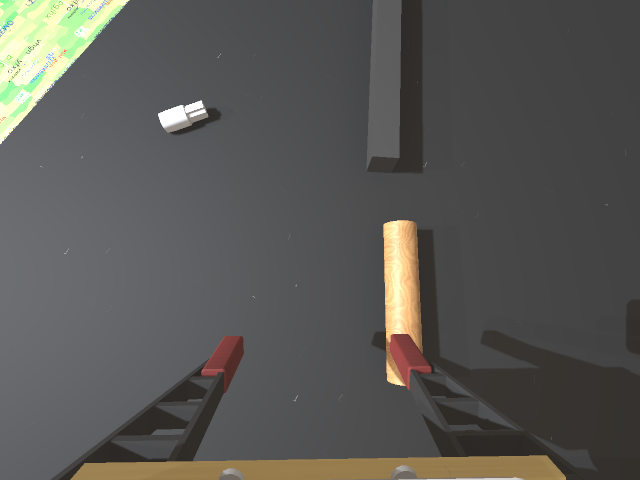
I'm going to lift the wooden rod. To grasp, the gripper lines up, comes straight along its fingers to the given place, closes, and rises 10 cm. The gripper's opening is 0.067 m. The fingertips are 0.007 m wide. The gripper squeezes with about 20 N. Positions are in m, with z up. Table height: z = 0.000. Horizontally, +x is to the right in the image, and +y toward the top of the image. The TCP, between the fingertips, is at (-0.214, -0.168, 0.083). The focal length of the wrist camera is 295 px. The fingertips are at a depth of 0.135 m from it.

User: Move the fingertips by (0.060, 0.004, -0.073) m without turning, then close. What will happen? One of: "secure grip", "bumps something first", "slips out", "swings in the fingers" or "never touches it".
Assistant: secure grip

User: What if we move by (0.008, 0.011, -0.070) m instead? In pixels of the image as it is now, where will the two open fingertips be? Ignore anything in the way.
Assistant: (280, 314) and (376, 313)

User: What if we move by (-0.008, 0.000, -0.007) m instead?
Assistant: (231, 343) and (370, 341)
